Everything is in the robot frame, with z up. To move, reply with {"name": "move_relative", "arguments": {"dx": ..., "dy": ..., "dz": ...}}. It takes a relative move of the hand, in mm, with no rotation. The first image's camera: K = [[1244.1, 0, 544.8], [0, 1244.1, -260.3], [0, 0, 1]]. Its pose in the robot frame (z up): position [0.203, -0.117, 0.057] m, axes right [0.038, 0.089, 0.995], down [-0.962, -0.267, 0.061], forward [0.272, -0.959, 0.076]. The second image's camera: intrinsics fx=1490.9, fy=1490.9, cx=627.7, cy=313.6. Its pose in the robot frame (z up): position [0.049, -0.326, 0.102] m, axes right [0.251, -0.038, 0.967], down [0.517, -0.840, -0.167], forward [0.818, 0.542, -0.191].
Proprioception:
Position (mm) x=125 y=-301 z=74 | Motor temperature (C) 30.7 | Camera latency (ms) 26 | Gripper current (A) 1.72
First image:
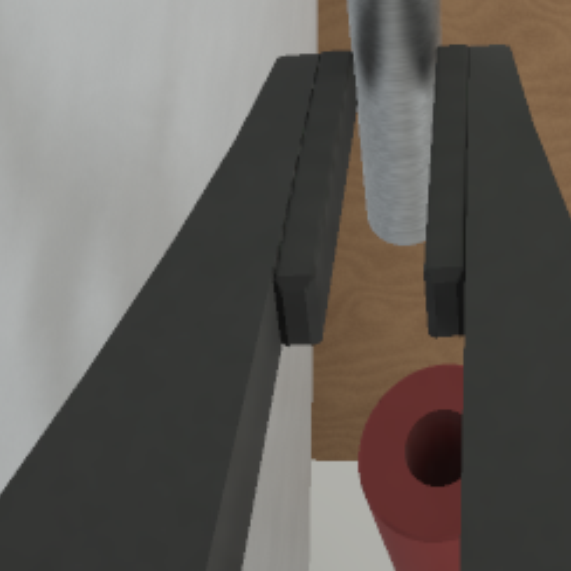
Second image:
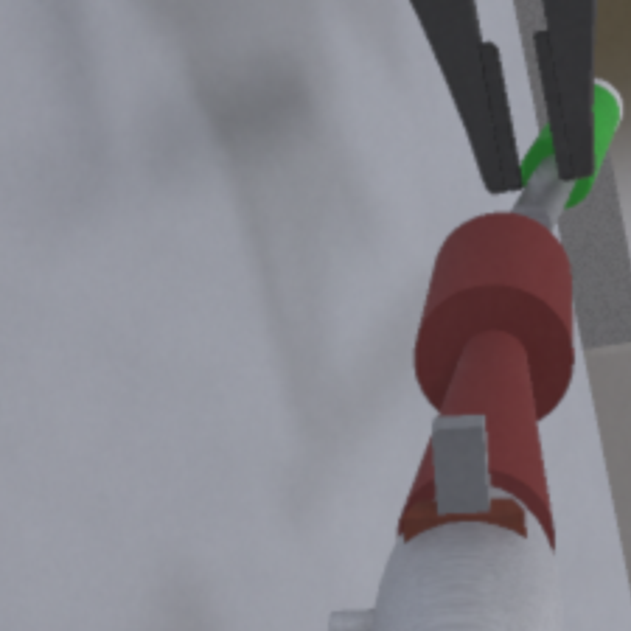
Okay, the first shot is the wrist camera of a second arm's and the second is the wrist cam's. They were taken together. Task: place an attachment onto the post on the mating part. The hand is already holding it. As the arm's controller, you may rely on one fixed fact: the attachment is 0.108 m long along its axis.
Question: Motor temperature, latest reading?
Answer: 30.7 C
